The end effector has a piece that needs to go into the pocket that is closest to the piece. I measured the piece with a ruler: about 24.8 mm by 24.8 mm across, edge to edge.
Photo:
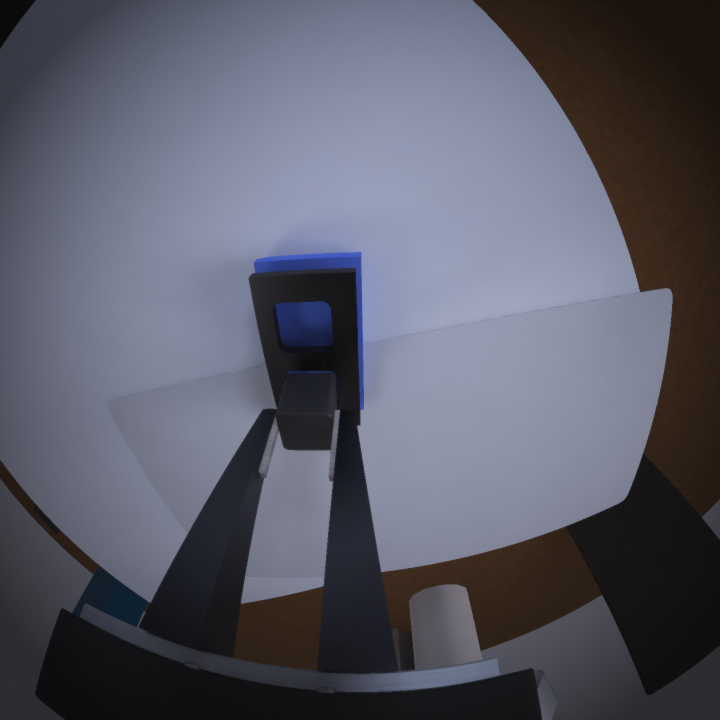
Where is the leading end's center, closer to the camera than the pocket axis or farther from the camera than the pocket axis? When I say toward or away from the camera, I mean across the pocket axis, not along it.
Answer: closer
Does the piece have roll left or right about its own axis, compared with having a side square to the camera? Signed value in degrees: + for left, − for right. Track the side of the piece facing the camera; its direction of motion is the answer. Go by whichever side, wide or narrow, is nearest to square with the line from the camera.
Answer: 12.5
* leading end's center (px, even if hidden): (312, 391)
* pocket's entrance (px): (312, 391)
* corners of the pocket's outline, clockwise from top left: (283, 371), (335, 370), (339, 409), (291, 409)
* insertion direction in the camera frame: [0.00, -0.58, 0.82]
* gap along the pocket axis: 8 mm
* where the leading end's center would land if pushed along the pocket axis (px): (314, 382)
